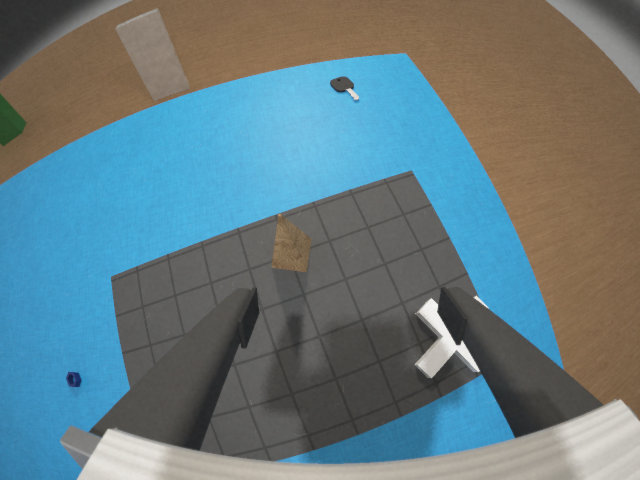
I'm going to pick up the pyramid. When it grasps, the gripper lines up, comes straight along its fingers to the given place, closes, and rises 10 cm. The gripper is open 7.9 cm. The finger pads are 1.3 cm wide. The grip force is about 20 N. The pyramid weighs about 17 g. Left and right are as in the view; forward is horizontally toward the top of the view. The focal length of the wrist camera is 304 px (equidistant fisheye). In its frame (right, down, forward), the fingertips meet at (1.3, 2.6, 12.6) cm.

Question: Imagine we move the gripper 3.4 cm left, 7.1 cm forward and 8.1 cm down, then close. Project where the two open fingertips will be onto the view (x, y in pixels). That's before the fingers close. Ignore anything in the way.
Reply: (243, 228) and (346, 228)

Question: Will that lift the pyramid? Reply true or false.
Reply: true

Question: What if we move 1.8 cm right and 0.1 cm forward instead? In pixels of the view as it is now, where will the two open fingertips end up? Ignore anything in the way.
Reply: (300, 297) and (474, 294)

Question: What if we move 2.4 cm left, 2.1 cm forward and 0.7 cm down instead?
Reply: (215, 258) and (380, 259)
